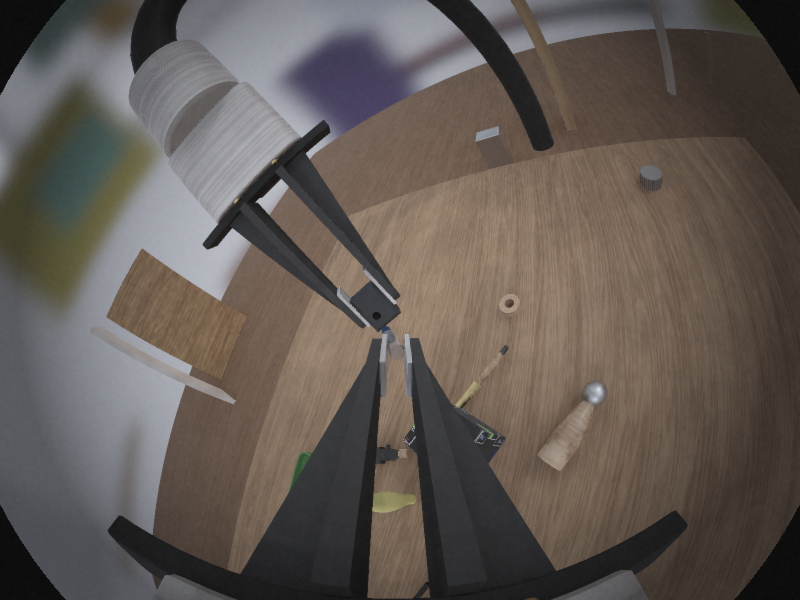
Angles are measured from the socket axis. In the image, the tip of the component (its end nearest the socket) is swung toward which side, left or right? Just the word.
left

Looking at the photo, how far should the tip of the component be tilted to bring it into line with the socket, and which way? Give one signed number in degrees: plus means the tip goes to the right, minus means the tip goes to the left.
7.3°

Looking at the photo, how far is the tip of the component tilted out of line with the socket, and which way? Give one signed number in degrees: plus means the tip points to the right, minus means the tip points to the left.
-7.3°

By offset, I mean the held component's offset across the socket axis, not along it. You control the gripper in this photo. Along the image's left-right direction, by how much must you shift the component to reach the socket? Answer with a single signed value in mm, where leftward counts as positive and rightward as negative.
+5 mm

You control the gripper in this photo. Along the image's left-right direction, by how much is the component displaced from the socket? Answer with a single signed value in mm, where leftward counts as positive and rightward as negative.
-5 mm

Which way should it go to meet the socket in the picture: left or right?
Left
